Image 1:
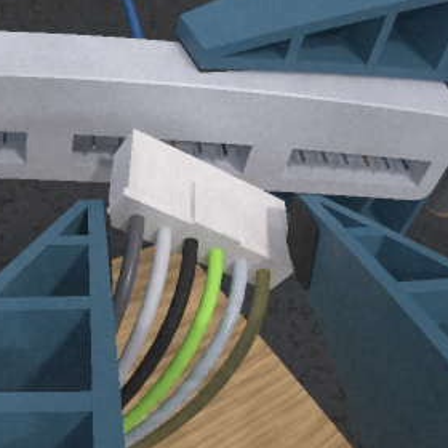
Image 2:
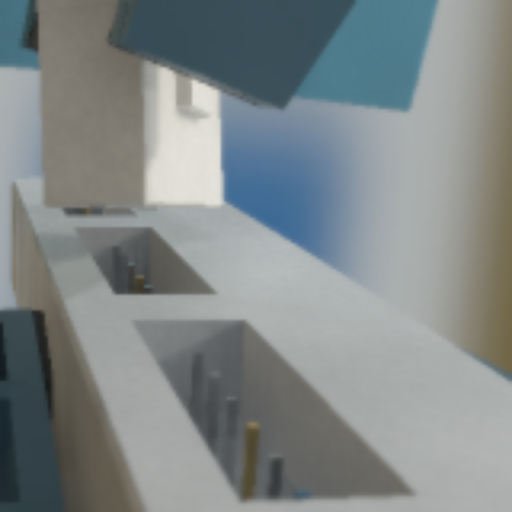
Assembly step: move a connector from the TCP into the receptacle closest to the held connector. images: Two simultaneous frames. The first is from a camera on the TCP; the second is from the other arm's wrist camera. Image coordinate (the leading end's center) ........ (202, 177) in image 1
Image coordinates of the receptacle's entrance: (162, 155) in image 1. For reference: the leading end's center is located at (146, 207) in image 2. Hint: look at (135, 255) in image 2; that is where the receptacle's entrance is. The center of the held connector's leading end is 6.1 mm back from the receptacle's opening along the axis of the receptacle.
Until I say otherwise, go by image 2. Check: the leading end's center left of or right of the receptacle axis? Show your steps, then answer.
Leading end at (146, 207), receptacle at (135, 255)
Gap along the axis ≈ 6.1 mm
Pushed straight in, it lands at (145, 270)
Its miss has a component of 9.8 px right
Scale that way ≈ 10.09 px/mm
Offset = 9.8 / 10.09 = 1.0 mm
Answer: right
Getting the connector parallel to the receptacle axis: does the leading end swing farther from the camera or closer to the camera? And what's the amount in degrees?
8° farther
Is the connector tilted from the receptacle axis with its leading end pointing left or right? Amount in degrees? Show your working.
Leading end at (146, 207)
10 mm back along its center line: (143, 102)
If it were straight, that would be at (148, 102)
The difference has a component of 4.8 px left
At about 10.59 px/mm, that's 4.8 / 10.59 = 0.5 mm
Its tail end leans asin(0.5 / 10) = 3° that way, so its leading end points right
Answer: 3° right
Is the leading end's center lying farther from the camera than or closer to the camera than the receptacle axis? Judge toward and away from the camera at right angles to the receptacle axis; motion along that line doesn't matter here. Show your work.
Image 2: leading end at (146, 207), receptacle at (135, 255)
Image 1: leading end at (202, 177), receptacle at (162, 155)
Let g be the gap along the axis, d the offset away from image 2's camera, and s the offset to the right in image 2
s ≈ 1.0 mm
In image 2 it looks 4.6 mm out along the axis: 0.99 g + 0.17 d = 4.6
In image 1 it looks 7.9 mm across the axis (right is positive): -0.9 d + 0.43 s = 7.9
Solving: g = 6.1 mm, d = -8.3 mm
Answer: closer
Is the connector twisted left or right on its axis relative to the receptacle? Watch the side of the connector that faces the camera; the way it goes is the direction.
left
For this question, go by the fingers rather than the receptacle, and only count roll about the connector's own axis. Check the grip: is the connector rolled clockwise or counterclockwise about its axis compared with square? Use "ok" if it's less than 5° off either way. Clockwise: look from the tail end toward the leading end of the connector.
clockwise
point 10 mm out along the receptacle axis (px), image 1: (167, 187)
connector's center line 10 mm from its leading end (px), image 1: (203, 212)
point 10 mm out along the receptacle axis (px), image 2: (137, 158)
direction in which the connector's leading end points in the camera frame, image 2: [0.03, 1.00, 0.08]
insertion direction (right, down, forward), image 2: [0.00, 0.98, 0.22]
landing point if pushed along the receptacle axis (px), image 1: (198, 158)
